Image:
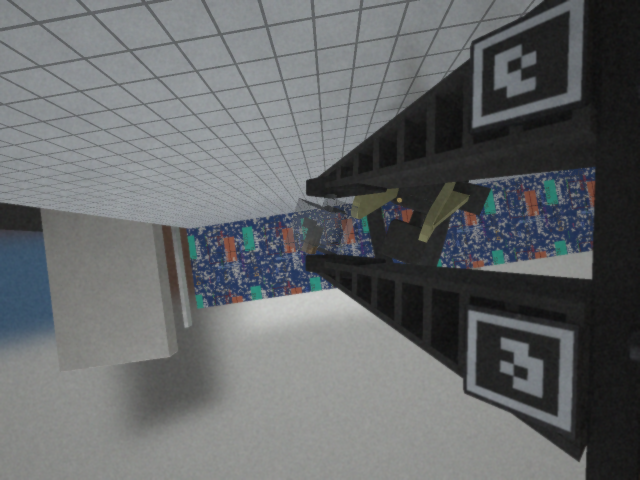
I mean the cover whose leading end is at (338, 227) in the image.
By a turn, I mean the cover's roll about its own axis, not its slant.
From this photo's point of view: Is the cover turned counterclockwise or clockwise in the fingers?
clockwise
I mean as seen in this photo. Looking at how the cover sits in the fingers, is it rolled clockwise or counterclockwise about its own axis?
clockwise
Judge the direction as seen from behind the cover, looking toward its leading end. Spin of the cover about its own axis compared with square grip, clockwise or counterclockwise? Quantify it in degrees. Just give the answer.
18.8 deg clockwise
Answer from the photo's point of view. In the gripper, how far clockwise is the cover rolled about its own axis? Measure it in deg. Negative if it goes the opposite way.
18.8
